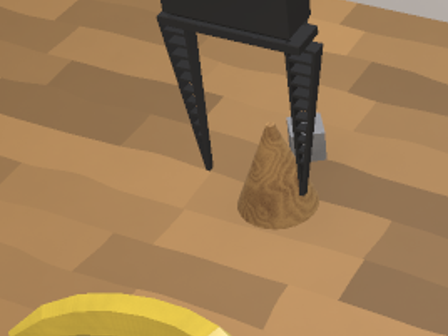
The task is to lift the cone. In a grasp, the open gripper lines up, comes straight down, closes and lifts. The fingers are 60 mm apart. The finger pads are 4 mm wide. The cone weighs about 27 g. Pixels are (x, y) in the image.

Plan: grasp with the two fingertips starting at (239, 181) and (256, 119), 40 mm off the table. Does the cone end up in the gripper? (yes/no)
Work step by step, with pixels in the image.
Way in: clear.
Between the pads: nothing. They close 3 mm to the side of it.
Answer: no
